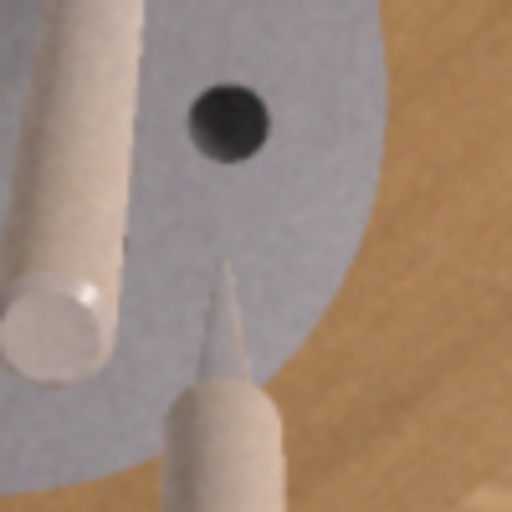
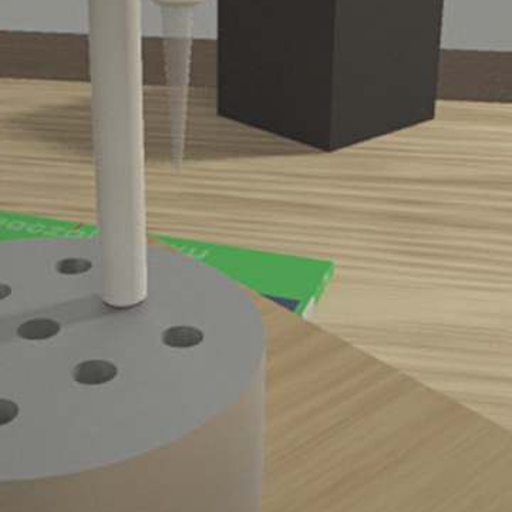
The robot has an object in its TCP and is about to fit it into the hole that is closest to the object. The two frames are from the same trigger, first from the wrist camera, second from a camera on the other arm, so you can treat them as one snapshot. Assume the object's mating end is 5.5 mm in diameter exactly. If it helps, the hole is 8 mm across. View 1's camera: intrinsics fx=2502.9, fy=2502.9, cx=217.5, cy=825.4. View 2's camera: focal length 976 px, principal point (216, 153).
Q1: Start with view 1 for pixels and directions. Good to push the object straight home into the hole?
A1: Yes. It's lined up and straight, so slide it straight in.
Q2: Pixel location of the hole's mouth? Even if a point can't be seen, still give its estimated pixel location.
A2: (228, 123)
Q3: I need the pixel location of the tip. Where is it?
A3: (222, 263)
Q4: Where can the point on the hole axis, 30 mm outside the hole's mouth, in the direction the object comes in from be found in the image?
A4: (227, 260)
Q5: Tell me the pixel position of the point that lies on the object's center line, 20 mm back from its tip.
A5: (222, 370)
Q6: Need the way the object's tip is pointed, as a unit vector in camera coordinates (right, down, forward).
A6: [0.00, -0.61, 0.79]
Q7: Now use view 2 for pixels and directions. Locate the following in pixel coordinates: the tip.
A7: (178, 171)
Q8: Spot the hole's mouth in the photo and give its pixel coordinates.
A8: (181, 336)
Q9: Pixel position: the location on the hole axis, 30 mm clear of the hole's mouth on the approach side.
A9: (180, 182)
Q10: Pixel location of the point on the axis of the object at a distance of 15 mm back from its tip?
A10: (177, 87)
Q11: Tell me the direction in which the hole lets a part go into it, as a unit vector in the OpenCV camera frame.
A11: [0.00, 0.94, 0.33]
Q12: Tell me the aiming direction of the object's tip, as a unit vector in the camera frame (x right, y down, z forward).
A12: [-0.01, 0.95, 0.32]
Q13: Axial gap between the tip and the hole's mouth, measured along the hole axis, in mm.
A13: 31.8 mm
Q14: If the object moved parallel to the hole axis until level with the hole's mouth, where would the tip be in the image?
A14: (179, 335)
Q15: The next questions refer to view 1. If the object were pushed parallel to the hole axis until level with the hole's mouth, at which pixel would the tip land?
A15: (224, 118)
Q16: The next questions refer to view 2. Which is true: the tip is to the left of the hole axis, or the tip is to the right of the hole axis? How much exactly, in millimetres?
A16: 0.4 mm left
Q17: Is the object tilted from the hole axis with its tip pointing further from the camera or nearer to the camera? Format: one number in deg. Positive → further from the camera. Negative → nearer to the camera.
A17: -0.5
